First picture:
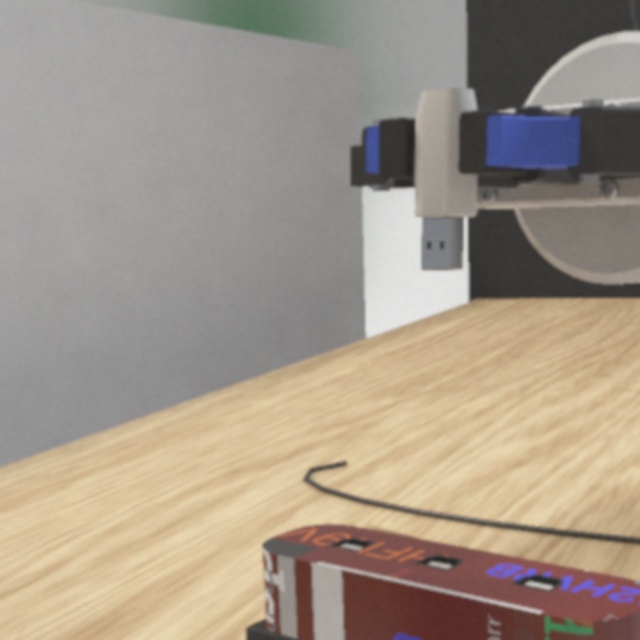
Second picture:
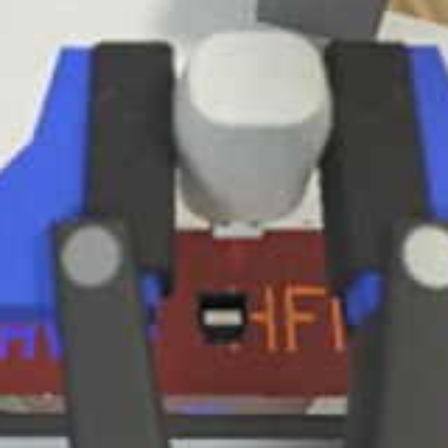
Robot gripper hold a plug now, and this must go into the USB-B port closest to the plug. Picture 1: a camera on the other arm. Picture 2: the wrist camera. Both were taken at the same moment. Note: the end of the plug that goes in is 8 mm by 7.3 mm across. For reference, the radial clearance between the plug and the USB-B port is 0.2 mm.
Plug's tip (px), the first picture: (444, 270)
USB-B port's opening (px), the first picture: (440, 562)
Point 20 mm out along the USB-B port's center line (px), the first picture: (439, 482)
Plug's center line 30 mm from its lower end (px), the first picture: (446, 136)
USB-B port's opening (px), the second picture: (223, 316)
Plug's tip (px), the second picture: (236, 206)
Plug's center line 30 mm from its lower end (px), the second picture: (249, 118)
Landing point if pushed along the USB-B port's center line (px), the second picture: (222, 332)
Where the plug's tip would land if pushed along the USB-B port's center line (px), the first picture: (447, 559)
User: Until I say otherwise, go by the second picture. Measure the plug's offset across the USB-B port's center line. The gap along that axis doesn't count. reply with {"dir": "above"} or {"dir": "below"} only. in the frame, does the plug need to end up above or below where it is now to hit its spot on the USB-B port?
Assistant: {"dir": "above"}
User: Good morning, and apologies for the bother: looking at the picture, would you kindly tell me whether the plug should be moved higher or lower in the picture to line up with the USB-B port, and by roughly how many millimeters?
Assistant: Higher, by 2.7 mm
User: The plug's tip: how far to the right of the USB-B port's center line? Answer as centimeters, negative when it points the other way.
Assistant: -0.02
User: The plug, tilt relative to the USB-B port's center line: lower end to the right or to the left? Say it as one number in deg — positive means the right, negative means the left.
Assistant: 0
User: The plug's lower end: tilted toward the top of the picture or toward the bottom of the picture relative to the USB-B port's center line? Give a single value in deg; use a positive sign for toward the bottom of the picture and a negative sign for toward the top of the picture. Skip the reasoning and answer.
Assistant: -3
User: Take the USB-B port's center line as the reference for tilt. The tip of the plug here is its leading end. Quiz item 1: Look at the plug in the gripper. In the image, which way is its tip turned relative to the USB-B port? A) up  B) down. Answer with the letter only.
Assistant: A
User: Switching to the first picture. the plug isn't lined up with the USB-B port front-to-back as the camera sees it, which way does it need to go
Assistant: forward, toward the camera
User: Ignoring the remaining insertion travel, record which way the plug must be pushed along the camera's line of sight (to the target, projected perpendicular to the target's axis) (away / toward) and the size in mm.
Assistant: Toward, 2.1 mm
